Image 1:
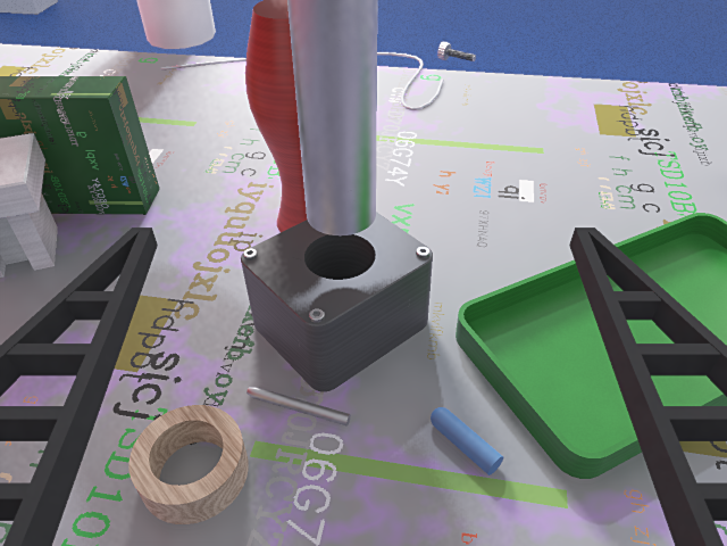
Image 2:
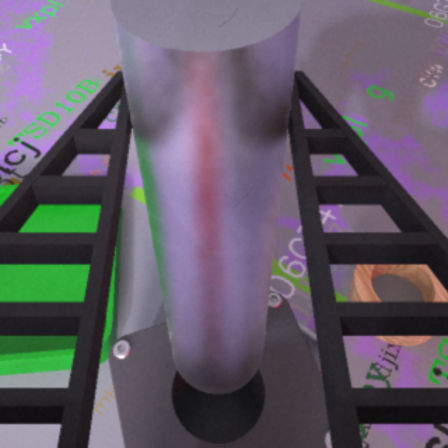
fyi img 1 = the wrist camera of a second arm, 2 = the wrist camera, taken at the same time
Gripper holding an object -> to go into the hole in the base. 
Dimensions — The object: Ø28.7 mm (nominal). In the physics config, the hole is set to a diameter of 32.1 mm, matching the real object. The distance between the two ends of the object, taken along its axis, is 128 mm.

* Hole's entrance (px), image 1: [339, 255]
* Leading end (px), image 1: [341, 214]
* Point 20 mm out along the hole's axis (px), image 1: [337, 219]
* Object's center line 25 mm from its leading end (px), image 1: [339, 161]
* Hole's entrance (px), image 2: [218, 390]
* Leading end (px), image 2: [217, 345]
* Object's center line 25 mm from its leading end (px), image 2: [216, 308]
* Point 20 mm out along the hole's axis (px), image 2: [218, 368]
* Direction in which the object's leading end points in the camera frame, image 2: [0.02, 0.72, 0.70]
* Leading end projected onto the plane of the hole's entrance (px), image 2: [217, 376]
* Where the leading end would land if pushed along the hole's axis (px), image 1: [344, 261]
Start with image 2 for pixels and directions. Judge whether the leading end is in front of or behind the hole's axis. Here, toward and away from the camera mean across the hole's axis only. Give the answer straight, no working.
Behind
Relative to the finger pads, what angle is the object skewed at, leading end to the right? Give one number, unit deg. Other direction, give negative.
1
